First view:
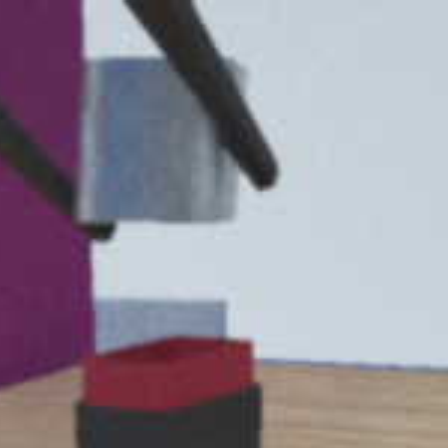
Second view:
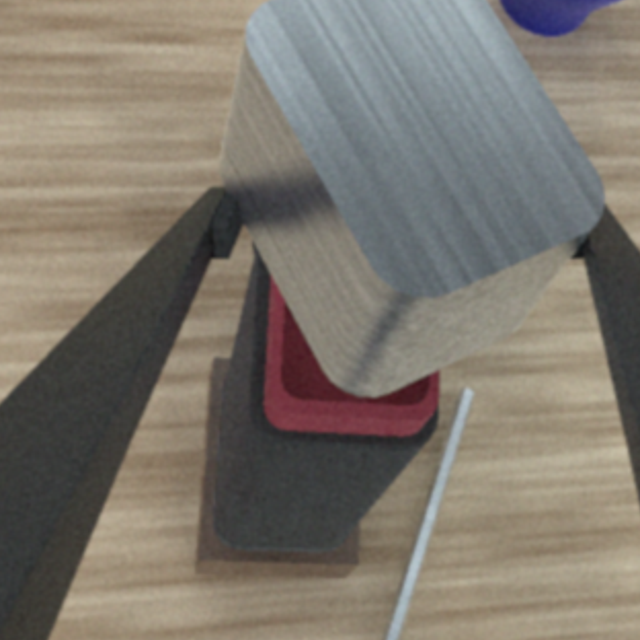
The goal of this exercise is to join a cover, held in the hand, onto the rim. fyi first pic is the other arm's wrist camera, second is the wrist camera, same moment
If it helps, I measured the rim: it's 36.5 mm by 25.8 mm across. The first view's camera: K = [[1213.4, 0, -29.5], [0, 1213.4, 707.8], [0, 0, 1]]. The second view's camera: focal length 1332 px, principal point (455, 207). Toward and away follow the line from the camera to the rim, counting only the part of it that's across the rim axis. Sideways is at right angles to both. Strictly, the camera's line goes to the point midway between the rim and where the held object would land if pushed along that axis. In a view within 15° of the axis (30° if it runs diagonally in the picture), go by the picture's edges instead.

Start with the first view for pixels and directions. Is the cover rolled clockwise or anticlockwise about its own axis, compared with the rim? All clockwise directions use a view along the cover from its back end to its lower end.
anticlockwise
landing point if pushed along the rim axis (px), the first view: (159, 349)
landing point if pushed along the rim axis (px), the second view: (343, 301)
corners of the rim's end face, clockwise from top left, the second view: (280, 186), (439, 200), (439, 421), (268, 412)
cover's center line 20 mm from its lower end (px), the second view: (405, 161)
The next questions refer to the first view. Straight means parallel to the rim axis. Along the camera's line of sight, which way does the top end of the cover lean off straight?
Away from the camera
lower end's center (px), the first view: (158, 221)
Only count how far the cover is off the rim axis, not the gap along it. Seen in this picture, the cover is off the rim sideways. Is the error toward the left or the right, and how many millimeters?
Toward the left, 1.9 mm
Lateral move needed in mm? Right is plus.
1.9 mm
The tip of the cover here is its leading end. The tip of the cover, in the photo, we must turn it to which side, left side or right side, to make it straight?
right
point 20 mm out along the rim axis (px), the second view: (379, 255)
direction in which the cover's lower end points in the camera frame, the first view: [-0.01, 0.92, 0.39]
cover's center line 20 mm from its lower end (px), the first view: (164, 122)
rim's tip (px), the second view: (358, 301)
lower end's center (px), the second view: (373, 234)
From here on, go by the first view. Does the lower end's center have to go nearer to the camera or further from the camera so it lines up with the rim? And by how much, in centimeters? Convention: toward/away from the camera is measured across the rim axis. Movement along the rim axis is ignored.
0.13 cm nearer
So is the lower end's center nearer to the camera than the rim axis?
no
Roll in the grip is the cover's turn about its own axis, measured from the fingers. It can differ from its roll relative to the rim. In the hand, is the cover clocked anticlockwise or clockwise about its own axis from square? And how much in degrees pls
30.6 degrees anticlockwise
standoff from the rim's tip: 2.80 cm
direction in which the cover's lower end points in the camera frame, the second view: [-0.25, 0.47, 0.85]
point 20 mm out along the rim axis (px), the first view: (166, 258)
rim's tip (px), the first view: (168, 349)
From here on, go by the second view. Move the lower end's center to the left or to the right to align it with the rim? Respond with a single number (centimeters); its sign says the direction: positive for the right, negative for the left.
0.20
